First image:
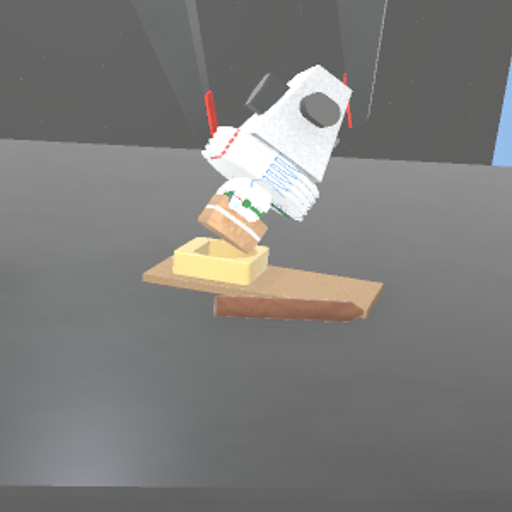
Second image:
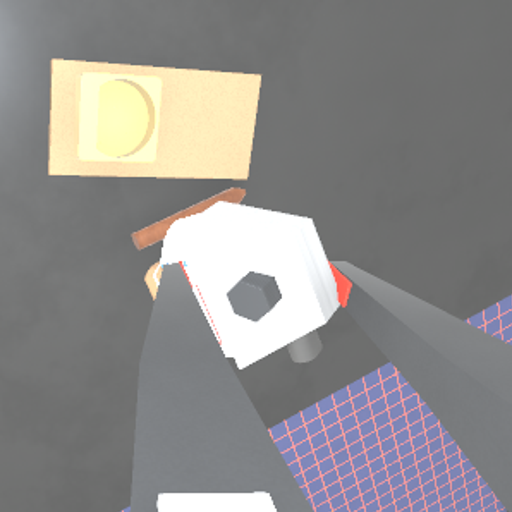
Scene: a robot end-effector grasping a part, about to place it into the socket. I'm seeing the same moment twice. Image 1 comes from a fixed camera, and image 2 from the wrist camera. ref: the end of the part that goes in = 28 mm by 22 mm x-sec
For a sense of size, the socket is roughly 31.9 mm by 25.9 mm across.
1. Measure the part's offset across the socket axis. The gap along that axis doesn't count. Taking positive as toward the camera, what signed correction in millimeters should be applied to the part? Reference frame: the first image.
-73.1 mm

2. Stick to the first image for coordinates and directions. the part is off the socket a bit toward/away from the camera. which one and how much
toward, 73.1 mm

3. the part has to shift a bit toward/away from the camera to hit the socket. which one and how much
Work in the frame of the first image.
away, 73.1 mm

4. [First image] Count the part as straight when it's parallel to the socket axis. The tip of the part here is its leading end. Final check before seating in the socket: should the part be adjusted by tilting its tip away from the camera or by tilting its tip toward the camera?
It should be adjusted by tilting its tip 16.8° away from the camera.

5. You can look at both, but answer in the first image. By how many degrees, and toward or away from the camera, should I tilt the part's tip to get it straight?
16.8 degrees, away from the camera.

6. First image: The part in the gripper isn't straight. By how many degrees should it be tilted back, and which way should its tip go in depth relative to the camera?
16.8°, tip away from the camera

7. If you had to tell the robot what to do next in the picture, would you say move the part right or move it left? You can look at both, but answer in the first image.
I'd say move it right.

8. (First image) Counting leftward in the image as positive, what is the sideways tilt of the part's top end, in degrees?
-29.8°

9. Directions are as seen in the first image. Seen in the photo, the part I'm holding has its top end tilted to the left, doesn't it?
No

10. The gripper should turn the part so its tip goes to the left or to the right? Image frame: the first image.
So the tip goes to the right.
